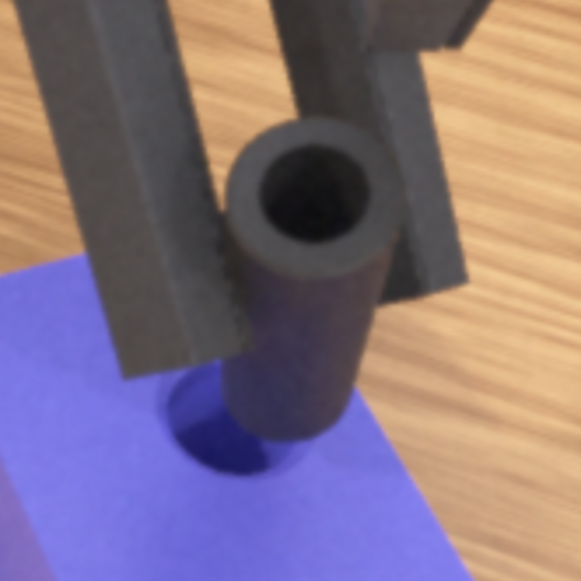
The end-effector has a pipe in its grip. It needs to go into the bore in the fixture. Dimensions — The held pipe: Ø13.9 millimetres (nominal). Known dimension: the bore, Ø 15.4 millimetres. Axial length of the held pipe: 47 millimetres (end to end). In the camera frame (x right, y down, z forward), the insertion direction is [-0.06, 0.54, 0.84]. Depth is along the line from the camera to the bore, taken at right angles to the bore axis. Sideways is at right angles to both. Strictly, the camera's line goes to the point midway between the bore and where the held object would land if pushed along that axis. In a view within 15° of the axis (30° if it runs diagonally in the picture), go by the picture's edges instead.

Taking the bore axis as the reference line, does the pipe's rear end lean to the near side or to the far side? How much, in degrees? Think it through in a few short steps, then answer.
If it were straight, the pipe would be seen about 37° from end-on
It's seen about 18° from end-on
Its rear end leans 37 - 18 = 19° to the near side, so its tip points to the far side
Answer: 19 degrees to the near side
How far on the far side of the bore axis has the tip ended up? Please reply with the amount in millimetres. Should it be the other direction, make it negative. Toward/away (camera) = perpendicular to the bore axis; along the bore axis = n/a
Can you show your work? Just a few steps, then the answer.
Tip at x=286, y=380, bore at x=236, y=409
Gap along the axis ≈ 11.6 mm
Pushed straight in, it lands at x=259, y=437
Its miss has a component of 15.9 px to the near side
Scale that way ≈ 7.26 px/mm
Offset = 15.9 / 7.26 = 2.2 mm
Answer: -2.2
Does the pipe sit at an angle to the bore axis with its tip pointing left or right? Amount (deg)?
5 degrees right
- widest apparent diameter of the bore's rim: 137 px
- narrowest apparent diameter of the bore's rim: 110 px
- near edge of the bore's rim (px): x=213, y=461
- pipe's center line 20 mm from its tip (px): x=295, y=315
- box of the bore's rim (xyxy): [169, 354, 303, 468]
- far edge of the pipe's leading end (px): x=309, y=322
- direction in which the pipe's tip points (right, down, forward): [0.17, 0.29, 0.94]
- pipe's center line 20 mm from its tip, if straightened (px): x=339, y=265
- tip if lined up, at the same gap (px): x=260, y=352
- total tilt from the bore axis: 20 degrees
